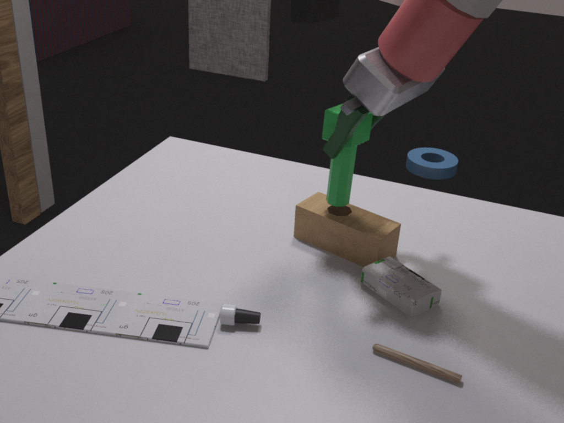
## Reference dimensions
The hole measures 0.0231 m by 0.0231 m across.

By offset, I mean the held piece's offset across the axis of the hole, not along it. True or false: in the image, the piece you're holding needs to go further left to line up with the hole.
False
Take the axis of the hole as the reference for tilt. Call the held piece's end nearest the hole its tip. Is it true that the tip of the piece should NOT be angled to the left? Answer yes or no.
yes
